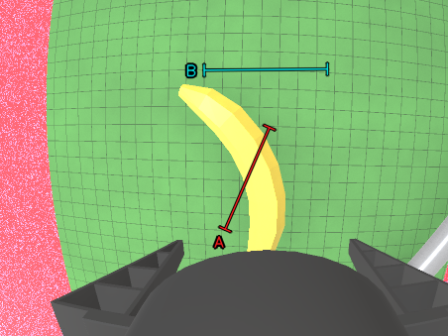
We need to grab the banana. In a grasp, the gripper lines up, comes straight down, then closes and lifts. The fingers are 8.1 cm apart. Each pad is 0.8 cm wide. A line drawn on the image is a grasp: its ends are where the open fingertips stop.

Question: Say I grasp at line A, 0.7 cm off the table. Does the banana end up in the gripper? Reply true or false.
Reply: true
